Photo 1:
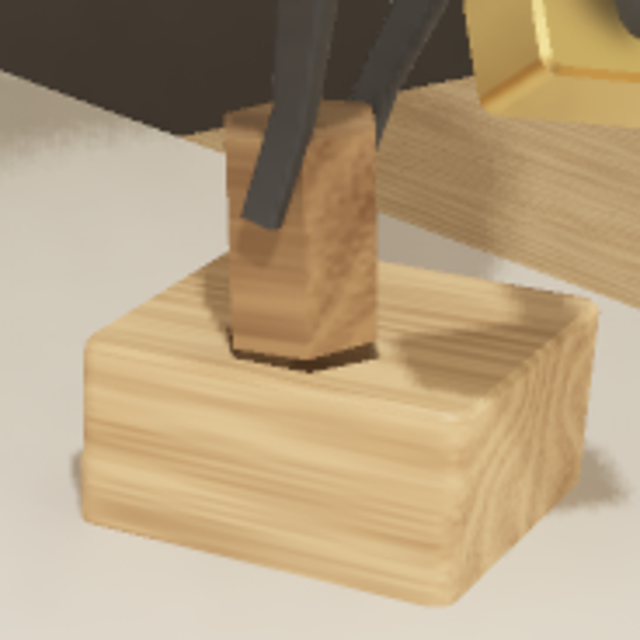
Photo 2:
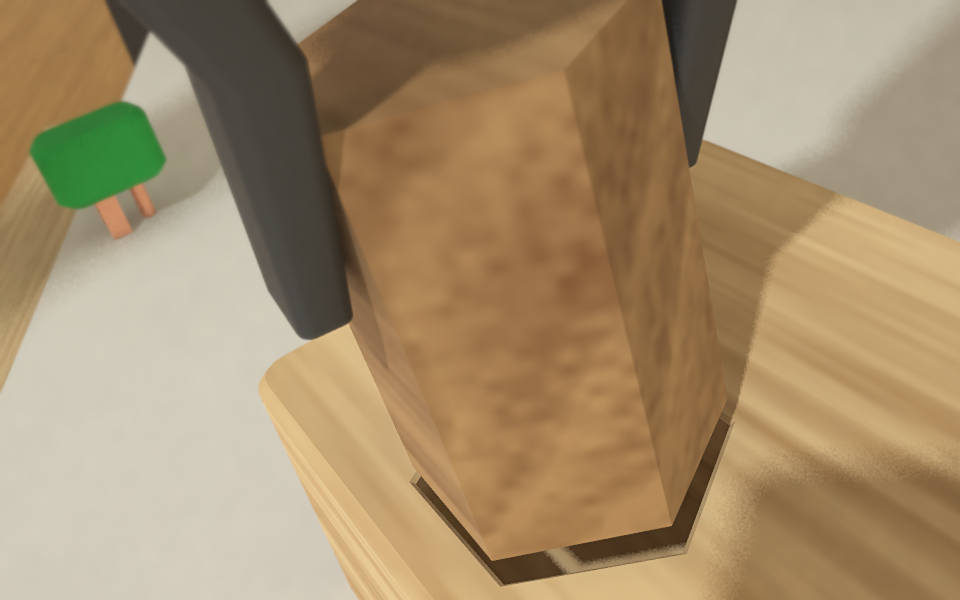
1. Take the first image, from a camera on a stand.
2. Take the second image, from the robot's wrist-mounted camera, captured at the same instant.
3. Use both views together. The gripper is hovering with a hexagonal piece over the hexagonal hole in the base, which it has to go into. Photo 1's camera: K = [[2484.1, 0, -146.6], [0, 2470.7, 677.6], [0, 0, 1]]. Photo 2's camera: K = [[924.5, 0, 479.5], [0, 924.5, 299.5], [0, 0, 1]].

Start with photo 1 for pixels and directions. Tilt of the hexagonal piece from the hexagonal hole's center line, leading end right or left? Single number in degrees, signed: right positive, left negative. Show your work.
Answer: Leading end at (303, 330)
30 mm back along its center line: (300, 218)
If it were straight, that would be at (309, 217)
The difference has a component of 9.3 px left
At about 4.04 px/mm, that's 9.3 / 4.04 = 2.3 mm
Its rear end leans asin(2.3 / 30) = 4° that way, so its leading end points right
Answer: 4
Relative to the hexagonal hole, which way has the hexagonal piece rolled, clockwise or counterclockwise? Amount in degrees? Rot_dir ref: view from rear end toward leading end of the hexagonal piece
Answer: 2 degrees clockwise
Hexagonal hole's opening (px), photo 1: (302, 342)
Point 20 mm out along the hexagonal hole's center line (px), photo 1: (307, 268)
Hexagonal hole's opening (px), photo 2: (570, 451)
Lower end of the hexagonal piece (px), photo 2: (566, 433)
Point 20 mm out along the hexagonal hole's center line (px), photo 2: (546, 336)
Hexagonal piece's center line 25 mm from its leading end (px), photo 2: (518, 279)
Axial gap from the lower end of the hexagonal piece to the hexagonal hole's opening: 3.4 mm
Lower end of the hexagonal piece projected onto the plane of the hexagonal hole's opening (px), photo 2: (569, 451)
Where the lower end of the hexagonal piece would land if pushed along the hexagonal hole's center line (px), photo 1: (302, 342)
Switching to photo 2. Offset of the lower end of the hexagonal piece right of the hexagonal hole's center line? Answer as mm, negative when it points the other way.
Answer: 0.0
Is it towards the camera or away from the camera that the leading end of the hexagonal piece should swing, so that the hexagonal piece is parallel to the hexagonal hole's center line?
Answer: Away
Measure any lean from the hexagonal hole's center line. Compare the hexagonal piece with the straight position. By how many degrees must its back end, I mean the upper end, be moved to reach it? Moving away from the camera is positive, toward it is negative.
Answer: -2°
